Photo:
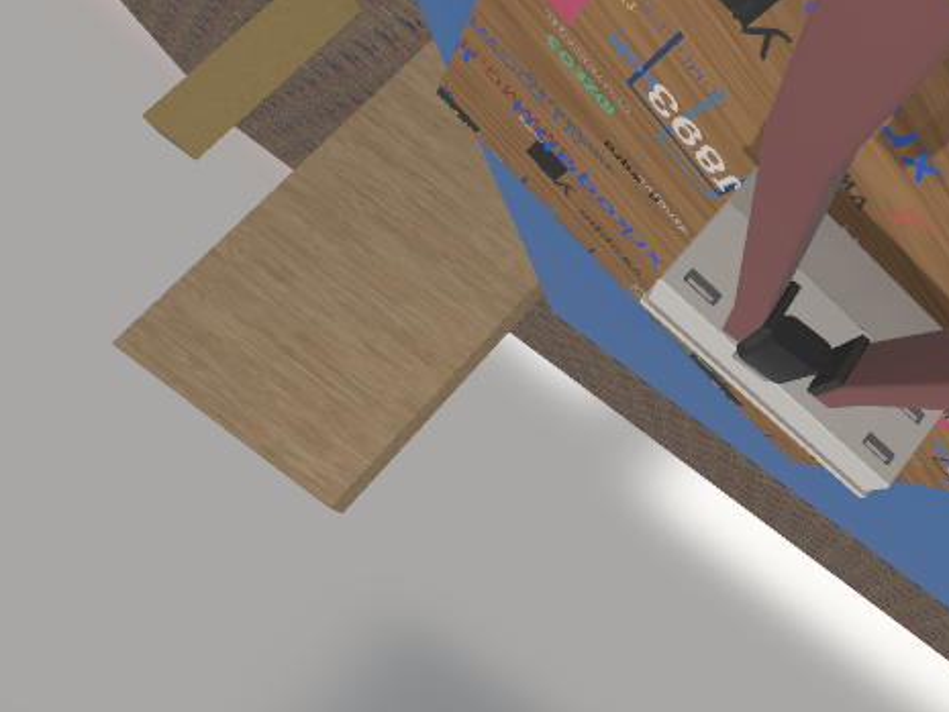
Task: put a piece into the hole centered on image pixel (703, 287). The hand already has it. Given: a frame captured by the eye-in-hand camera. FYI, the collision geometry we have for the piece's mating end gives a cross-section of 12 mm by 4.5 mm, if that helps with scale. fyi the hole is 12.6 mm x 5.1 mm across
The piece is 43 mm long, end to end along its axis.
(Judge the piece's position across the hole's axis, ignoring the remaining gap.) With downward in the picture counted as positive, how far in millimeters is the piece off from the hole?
+30 mm
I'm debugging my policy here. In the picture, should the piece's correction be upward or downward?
Upward
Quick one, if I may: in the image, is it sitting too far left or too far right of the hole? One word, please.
right
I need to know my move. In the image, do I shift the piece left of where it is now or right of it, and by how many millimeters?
Left of it, 7 mm
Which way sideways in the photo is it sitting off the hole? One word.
right
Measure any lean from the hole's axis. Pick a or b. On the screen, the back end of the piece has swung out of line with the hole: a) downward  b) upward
a
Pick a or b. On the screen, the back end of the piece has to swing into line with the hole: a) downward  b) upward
b
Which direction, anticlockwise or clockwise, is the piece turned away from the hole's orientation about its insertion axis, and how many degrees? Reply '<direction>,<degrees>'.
anticlockwise,7
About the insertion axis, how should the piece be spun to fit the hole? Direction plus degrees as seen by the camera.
CW 7°
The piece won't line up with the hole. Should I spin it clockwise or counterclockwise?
Spin it 7° clockwise.
